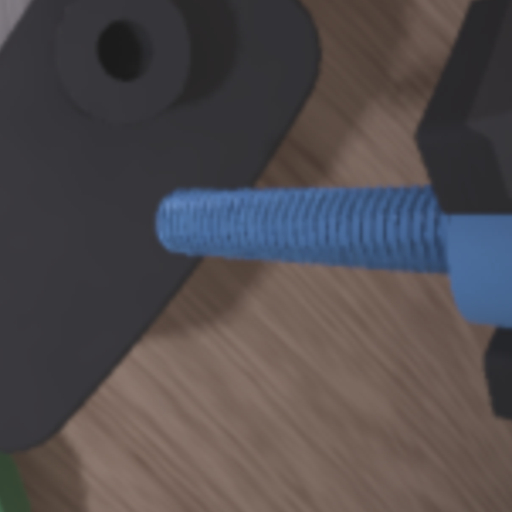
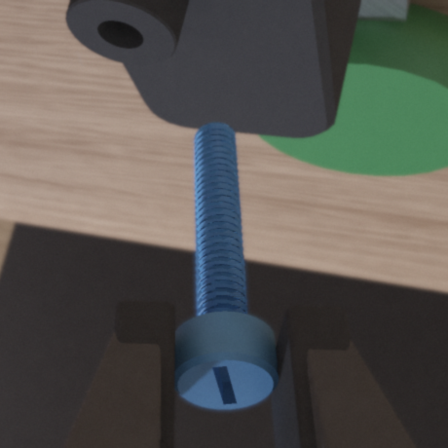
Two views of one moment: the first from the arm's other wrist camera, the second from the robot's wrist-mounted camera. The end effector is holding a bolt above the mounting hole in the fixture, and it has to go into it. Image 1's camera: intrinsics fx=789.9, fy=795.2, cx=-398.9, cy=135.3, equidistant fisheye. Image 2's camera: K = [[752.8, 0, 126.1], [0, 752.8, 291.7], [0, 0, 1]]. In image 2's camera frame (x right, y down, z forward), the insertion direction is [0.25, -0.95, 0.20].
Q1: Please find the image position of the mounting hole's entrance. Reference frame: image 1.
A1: [125, 50]

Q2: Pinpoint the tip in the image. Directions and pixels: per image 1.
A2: [177, 221]

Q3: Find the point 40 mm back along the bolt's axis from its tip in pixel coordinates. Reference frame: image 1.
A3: [431, 229]

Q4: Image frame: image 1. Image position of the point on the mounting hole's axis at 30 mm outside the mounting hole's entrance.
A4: [170, 33]

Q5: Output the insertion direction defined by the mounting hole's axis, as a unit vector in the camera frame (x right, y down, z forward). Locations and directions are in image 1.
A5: [0.47, -0.04, 0.88]

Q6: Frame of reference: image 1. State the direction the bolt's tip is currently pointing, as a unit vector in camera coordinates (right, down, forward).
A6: [0.01, 0.06, 1.00]

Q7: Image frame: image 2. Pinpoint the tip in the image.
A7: [214, 137]

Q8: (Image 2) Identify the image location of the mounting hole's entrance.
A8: [120, 34]

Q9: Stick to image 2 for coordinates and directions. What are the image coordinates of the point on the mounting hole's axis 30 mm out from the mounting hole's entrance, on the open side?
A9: [76, 187]

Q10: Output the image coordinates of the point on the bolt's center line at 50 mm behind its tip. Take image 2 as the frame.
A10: [224, 363]

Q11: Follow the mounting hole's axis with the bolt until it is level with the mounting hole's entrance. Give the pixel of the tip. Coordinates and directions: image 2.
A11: [228, 83]

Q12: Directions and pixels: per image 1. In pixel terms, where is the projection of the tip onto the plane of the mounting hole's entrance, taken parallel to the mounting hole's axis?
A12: [159, 209]

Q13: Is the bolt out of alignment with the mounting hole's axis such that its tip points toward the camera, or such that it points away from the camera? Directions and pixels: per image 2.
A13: away

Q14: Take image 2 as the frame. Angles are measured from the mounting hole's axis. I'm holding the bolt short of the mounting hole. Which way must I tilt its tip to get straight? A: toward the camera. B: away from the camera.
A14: A

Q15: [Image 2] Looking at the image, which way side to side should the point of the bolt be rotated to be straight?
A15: Right

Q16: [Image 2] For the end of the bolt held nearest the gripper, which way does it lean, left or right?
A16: right

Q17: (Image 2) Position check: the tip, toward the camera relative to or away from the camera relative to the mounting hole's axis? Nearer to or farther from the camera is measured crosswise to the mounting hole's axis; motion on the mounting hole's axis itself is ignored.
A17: away

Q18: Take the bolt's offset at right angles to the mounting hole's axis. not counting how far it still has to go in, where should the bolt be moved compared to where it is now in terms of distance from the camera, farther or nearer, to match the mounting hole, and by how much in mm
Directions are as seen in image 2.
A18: nearer, 6.7 mm

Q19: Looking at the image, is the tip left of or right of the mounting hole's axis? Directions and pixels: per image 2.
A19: right

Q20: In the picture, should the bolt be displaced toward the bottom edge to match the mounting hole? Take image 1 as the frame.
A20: No

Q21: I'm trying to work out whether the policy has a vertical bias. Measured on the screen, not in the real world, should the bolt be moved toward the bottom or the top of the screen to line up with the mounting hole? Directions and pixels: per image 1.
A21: Top
